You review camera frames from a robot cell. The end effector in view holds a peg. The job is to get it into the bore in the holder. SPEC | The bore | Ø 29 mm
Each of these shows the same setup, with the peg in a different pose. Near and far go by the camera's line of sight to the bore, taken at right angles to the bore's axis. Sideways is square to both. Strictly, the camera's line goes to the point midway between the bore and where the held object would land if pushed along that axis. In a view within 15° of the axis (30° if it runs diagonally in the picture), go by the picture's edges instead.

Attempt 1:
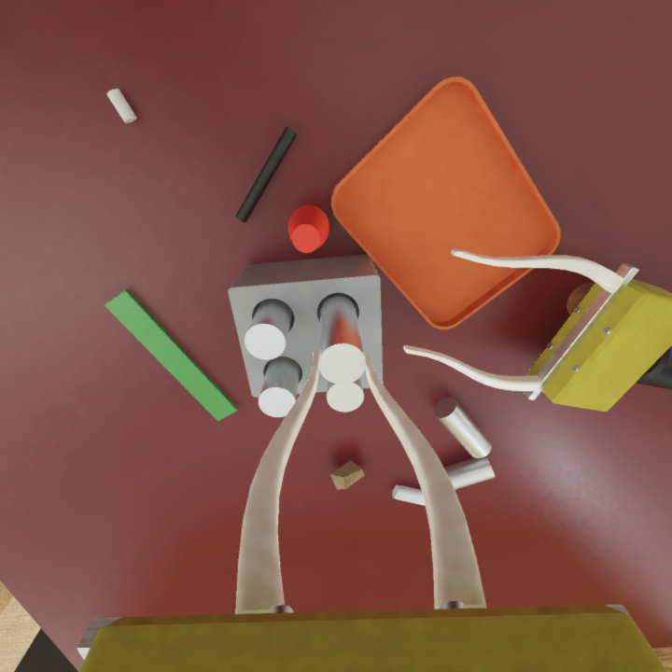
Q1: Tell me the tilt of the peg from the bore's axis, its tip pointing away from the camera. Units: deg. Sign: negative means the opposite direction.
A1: 0

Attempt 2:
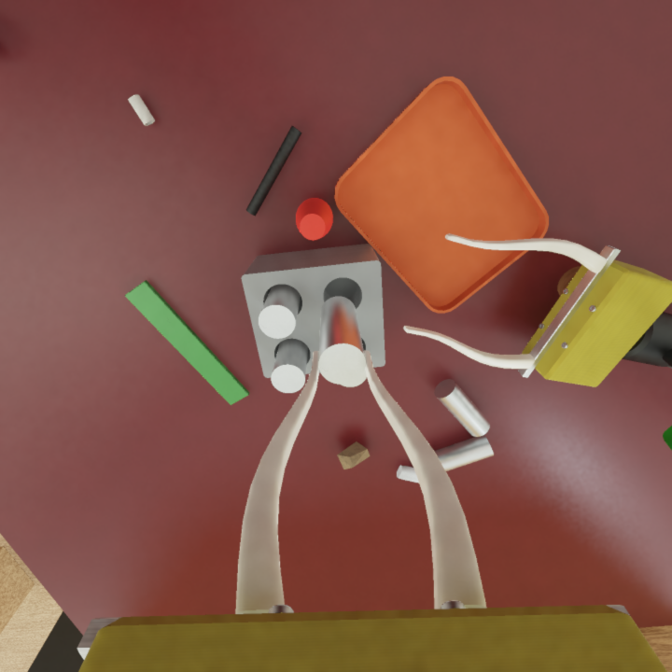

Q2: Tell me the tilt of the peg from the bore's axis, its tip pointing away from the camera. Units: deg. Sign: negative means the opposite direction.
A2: 0

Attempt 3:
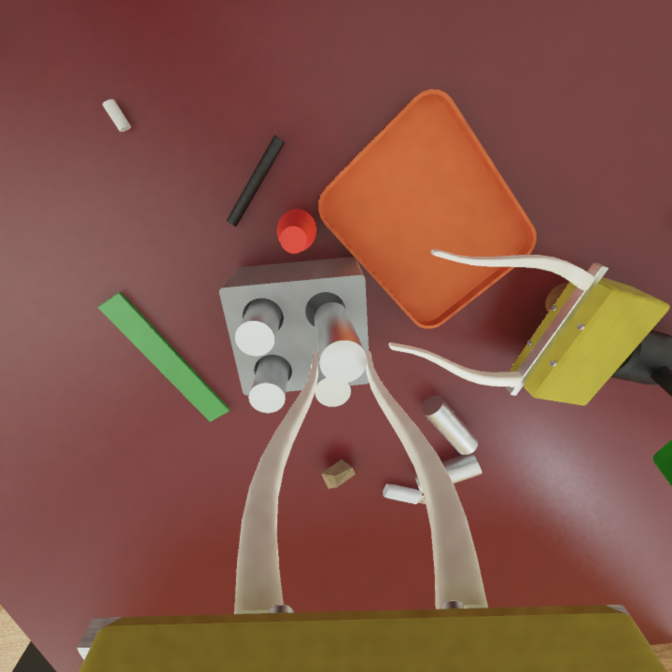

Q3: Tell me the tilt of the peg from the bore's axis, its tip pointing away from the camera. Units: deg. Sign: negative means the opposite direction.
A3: 3

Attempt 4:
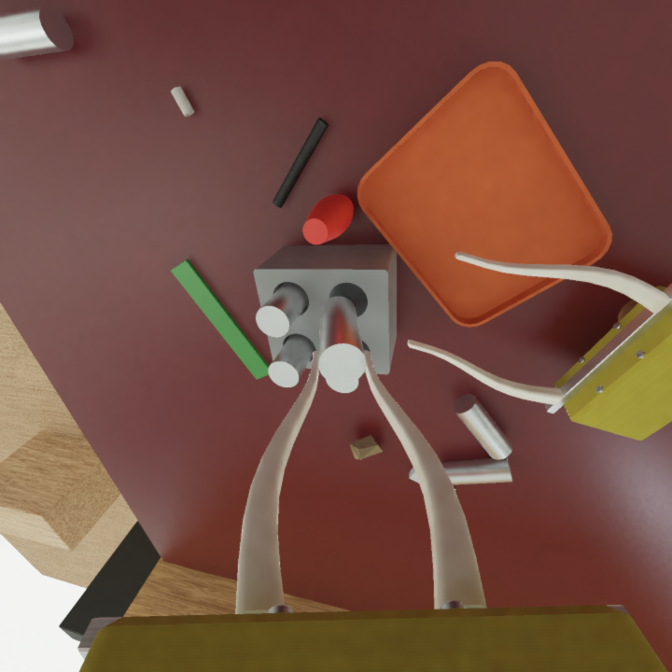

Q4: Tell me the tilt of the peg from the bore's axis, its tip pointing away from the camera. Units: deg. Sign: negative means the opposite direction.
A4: 11

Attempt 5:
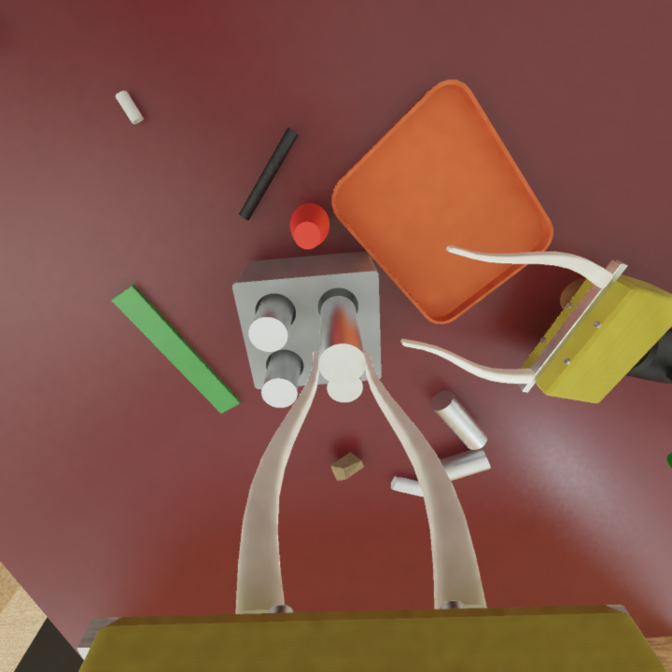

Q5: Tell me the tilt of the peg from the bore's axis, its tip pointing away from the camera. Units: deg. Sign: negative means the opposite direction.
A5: 0

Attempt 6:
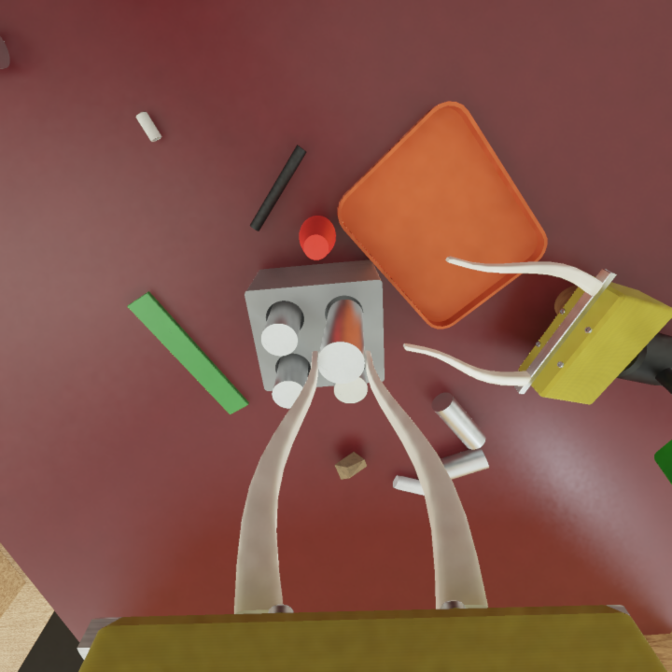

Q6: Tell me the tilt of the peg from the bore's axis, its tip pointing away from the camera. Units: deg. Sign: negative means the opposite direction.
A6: 3

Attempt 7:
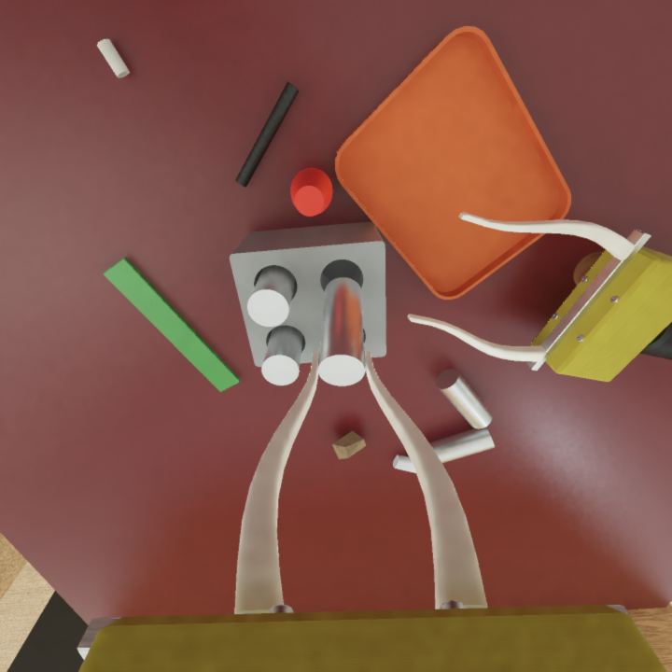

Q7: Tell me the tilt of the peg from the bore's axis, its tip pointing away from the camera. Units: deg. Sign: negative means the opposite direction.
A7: -13

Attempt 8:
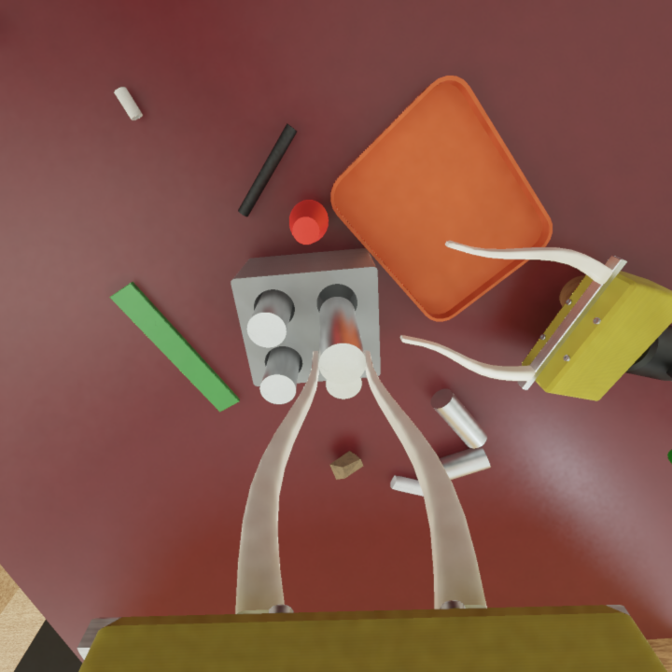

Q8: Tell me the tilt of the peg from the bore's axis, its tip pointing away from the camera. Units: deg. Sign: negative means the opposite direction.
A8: 0
